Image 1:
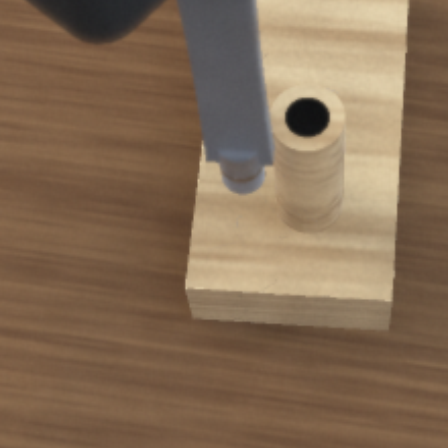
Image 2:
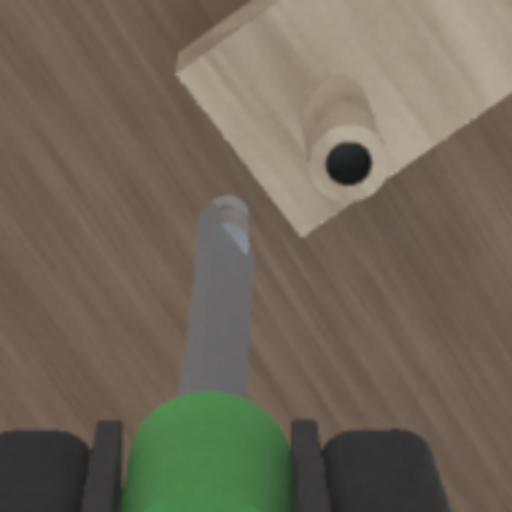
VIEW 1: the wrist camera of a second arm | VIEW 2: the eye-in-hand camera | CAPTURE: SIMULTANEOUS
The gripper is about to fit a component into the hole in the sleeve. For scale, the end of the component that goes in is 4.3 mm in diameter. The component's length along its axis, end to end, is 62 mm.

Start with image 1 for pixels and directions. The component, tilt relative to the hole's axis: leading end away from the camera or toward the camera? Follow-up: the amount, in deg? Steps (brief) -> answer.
Leading end at [243, 175]
30 mm back along its center line: [220, 20]
If it were straight, that would be at [221, 5]
The difference has a component of 13.8 px toward the camera
At about 10.93 px/mm, that's 13.8 / 10.93 = 1.3 mm
Its tail end leans asin(1.3 / 30) = 2° that way, so its leading end points away from the camera
=> 2° away
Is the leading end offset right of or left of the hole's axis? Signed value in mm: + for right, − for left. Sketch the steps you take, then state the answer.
Leading end at [243, 175], hole at [307, 117]
Gap along the axis ≈ 8.7 mm
Pushed straight in, it lands at [248, 212]
Its miss has a component of 66.0 px left
Scale that way ≈ 9.49 px/mm
Offset = 66.0 / 9.49 = 7.0 mm
=> -7.0
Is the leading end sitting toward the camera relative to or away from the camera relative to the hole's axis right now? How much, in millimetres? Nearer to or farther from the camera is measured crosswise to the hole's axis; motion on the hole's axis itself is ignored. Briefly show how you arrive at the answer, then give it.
Image 1: leading end at [243, 175], hole at [307, 117]
Image 2: leading end at [227, 215], hole at [348, 163]
Let g be the gap along the axis, d the offset away from image 1's camera, and s the offset to the right in image 1
s ≈ -7.0 mm
In image 1 it looks -5.5 mm out along the axis: 0.48 g + 0.88 d + 0.04 s = -5.5
In image 2 it looks 1.7 mm out along the axis: 0.3 g - 0.46 d + 0.84 s = 1.7
Solving: g = 8.8 mm, d = -10.7 mm
=> 10.7 mm toward
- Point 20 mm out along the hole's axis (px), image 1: [304, 15]
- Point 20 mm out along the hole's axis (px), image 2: [367, 228]
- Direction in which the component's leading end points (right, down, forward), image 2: [-0.01, -0.29, 0.96]
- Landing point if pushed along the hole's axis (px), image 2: [226, 188]
